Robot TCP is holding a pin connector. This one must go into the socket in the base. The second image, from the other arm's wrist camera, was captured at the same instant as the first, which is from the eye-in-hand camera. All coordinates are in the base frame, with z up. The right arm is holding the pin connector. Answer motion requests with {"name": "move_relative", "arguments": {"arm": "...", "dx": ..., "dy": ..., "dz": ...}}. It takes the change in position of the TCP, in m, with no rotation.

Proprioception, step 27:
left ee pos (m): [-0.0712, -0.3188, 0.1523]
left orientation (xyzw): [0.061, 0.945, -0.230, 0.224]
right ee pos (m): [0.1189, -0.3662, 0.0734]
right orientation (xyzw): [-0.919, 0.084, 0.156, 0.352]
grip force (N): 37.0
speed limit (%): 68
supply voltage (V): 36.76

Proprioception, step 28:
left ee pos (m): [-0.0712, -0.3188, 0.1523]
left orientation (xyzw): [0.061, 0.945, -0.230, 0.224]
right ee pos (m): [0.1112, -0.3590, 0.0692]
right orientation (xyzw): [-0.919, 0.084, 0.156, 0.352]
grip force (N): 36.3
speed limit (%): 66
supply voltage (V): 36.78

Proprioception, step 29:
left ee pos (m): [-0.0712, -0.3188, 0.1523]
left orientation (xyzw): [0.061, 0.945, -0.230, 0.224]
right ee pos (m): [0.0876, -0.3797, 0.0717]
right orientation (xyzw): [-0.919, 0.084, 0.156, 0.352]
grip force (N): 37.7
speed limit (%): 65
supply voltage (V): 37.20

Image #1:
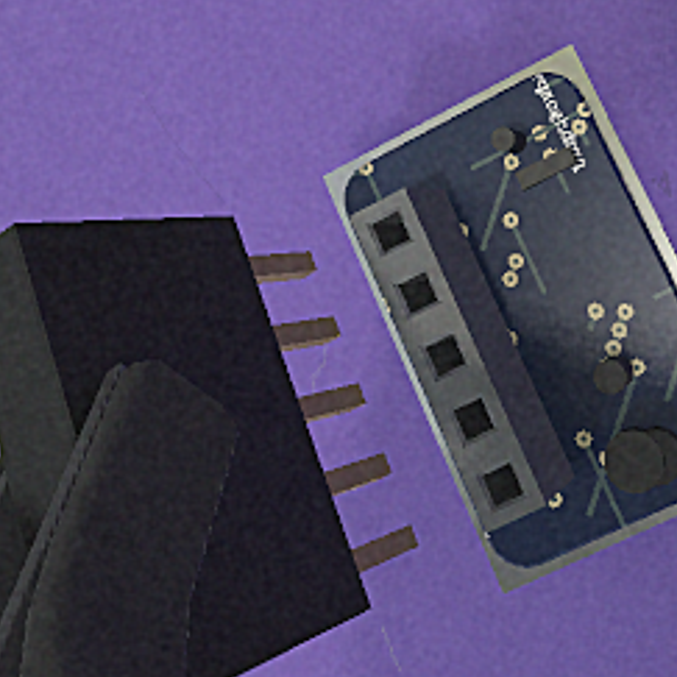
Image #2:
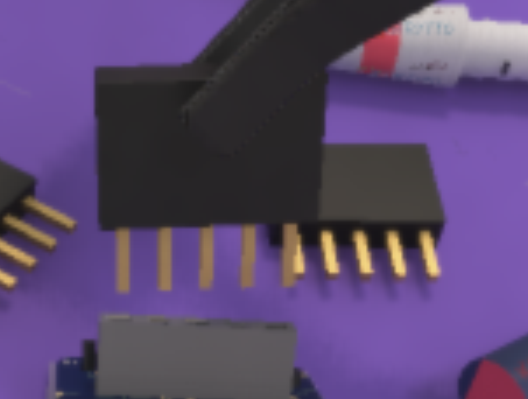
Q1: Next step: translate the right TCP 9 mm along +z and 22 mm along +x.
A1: {"name": "move_relative", "arguments": {"arm": "right", "dx": 0.0220, "dy": 0.0000, "dz": 0.0090}}
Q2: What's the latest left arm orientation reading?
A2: [0.061, 0.945, -0.230, 0.224]
